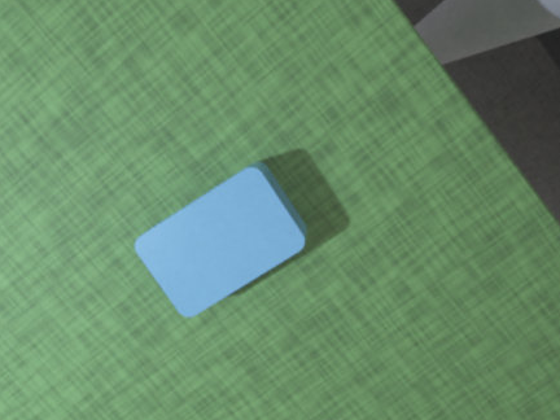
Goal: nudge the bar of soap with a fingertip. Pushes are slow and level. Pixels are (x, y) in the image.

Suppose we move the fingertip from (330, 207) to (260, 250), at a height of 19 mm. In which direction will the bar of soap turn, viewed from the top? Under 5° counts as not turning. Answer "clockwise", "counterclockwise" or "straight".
clockwise
